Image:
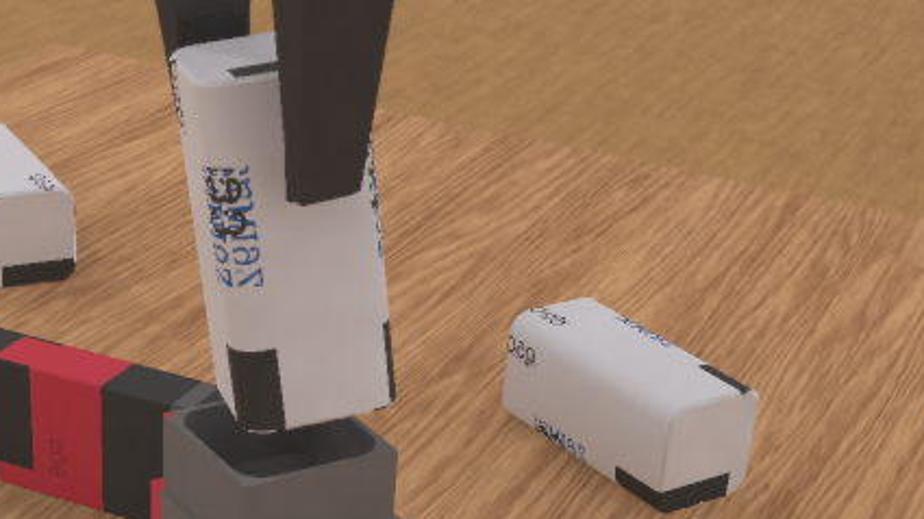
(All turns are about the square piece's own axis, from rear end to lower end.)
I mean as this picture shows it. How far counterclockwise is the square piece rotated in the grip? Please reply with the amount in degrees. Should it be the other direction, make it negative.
-15
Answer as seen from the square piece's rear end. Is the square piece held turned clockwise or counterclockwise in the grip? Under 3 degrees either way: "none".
Clockwise
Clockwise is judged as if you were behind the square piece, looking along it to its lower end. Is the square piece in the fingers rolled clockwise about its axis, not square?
Yes
